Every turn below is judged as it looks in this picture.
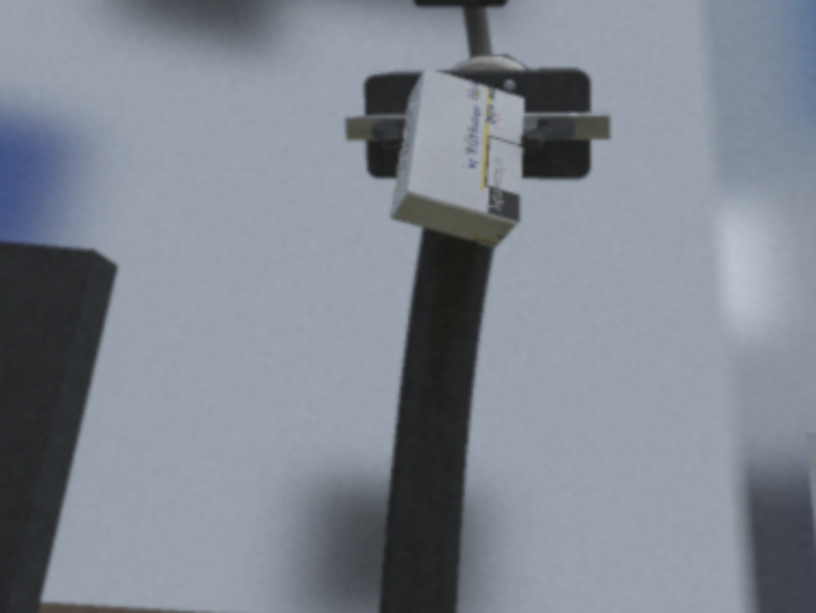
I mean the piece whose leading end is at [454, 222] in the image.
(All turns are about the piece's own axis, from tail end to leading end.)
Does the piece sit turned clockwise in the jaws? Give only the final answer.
Yes
